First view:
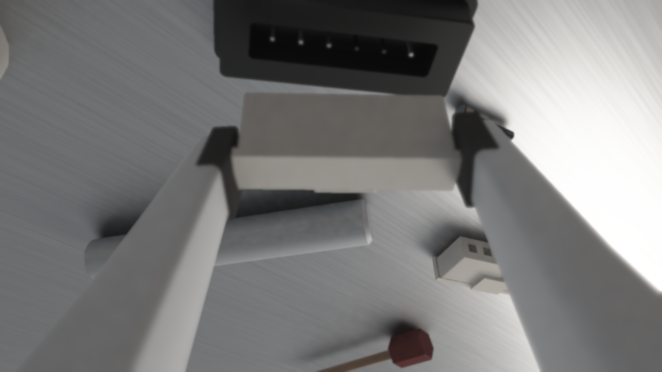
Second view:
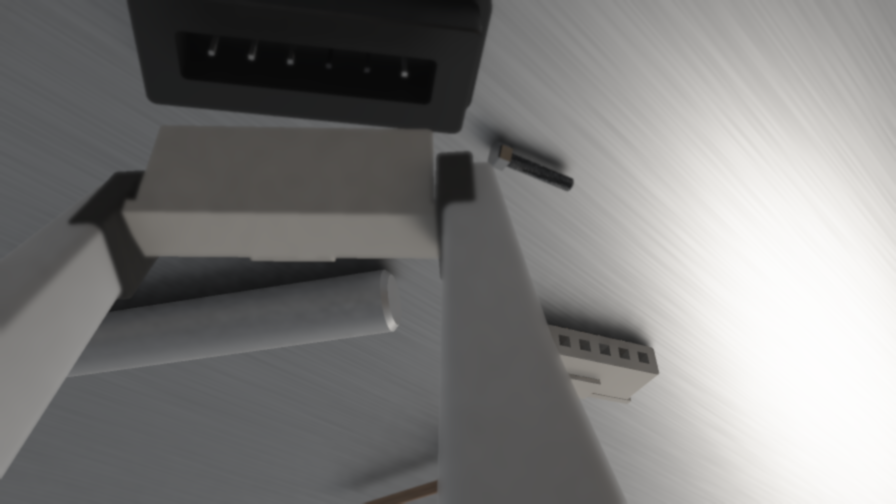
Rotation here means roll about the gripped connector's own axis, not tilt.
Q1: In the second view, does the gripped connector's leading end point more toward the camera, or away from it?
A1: away
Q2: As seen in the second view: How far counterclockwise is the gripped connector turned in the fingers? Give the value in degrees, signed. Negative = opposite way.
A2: -6
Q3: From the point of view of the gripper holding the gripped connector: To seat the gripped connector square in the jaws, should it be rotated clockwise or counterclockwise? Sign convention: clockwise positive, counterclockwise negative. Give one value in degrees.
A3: -6
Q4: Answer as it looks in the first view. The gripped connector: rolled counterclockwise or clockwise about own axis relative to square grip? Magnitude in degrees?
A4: clockwise, 6 deg
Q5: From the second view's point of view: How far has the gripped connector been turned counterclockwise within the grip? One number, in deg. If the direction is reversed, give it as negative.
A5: -6
